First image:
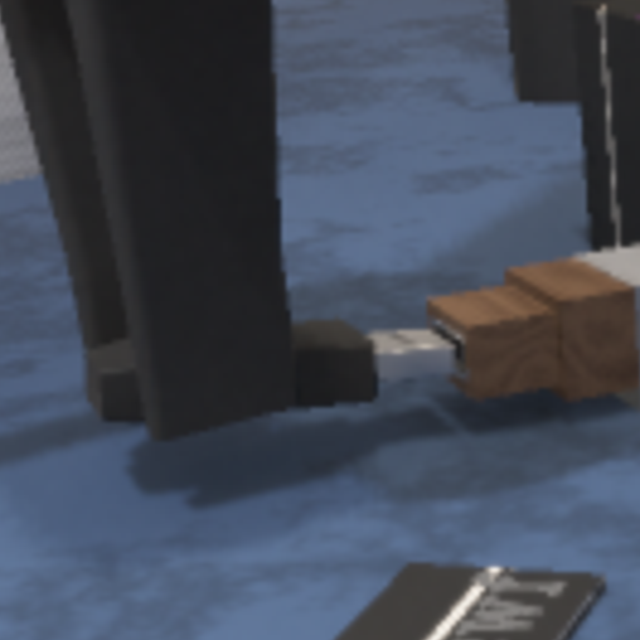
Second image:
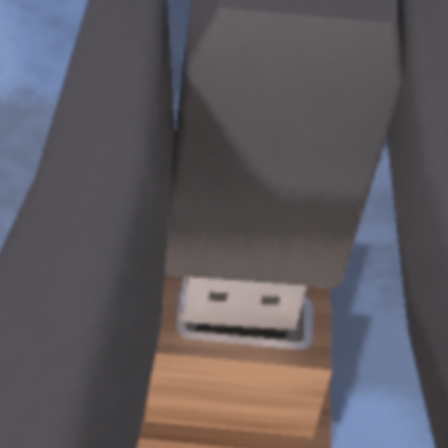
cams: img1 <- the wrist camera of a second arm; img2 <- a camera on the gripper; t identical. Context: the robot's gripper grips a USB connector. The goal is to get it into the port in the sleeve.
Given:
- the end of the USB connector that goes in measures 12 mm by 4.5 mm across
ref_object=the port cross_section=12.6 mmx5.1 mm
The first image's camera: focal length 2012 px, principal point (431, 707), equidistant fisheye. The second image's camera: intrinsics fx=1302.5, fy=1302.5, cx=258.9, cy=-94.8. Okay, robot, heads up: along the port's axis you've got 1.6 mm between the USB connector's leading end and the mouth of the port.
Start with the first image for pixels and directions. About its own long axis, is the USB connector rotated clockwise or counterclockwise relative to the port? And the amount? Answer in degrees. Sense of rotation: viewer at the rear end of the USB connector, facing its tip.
counterclockwise, 1.6°
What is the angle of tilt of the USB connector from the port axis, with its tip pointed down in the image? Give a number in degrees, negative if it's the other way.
5.1
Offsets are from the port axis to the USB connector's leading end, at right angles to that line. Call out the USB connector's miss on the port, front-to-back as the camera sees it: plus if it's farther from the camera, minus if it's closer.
-1 mm
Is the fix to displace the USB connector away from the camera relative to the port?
Yes
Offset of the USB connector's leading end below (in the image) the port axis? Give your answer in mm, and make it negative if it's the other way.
0
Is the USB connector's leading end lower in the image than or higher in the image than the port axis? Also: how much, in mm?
0 mm
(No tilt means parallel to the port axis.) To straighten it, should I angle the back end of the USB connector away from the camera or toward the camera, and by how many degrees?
Away from the camera, 1.7 degrees
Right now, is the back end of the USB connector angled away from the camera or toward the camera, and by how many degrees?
Toward the camera, 1.7 degrees
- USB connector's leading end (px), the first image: (441, 351)
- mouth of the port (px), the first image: (449, 348)
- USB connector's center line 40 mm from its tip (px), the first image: (164, 377)
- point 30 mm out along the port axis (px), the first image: (246, 386)
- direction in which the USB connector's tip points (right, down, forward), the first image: [0.95, -0.14, 0.29]
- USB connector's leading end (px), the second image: (238, 306)
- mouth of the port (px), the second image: (245, 316)
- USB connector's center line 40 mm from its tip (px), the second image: (290, 64)
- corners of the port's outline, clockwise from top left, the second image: (187, 289), (304, 301), (304, 343), (184, 331)
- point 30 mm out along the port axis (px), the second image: (283, 123)
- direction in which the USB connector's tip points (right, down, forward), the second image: [-0.12, 0.72, 0.69]
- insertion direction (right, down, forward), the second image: [-0.12, 0.78, 0.62]
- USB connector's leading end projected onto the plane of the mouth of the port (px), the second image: (237, 315)
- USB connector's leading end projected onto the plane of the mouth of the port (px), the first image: (451, 349)
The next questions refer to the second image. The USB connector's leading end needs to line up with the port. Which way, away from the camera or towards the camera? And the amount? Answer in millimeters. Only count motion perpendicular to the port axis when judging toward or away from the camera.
0 mm
